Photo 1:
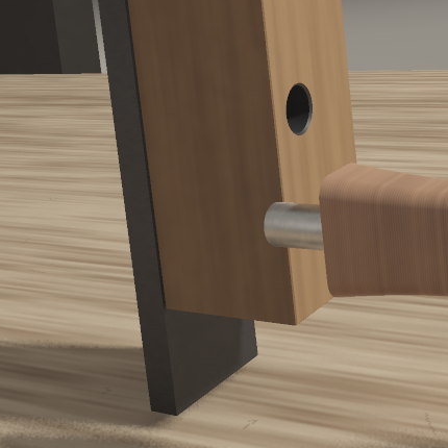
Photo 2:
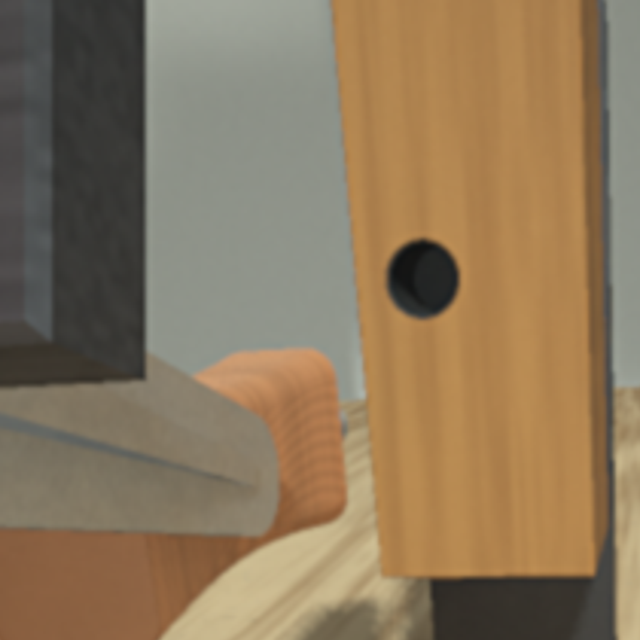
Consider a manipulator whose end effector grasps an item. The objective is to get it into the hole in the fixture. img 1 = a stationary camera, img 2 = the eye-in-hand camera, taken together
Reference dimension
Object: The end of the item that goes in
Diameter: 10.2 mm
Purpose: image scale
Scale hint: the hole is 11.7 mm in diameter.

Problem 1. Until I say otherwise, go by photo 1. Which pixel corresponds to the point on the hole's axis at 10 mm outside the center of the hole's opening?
(335, 109)
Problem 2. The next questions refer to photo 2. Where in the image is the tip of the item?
(320, 424)
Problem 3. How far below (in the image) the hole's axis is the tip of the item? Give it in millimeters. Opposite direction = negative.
19.2
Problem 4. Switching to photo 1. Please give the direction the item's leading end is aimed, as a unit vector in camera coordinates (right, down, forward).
[-0.84, 0.01, 0.54]
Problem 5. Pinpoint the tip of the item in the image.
(275, 223)
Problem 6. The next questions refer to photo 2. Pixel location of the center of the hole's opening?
(422, 279)
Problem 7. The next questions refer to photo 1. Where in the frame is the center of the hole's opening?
(299, 109)
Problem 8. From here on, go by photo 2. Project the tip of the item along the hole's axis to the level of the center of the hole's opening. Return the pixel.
(324, 423)
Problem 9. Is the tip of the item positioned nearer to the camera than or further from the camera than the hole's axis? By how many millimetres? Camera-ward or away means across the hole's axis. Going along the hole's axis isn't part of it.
23.1 mm further
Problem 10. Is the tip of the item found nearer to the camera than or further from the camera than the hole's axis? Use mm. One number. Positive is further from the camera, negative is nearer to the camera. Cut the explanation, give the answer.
23.1
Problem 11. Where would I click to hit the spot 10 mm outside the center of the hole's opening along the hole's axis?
(407, 279)
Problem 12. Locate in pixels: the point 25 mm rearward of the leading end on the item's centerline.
(265, 447)
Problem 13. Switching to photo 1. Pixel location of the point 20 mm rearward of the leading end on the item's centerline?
(351, 229)
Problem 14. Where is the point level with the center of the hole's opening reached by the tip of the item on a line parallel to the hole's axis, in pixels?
(267, 223)
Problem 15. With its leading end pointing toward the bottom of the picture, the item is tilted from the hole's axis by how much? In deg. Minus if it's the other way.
0
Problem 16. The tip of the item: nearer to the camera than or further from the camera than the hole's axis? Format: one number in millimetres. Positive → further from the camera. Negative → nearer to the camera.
-12.4
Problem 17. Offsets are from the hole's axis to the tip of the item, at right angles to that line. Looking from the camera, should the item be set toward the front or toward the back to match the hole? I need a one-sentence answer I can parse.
It should be set toward the back.
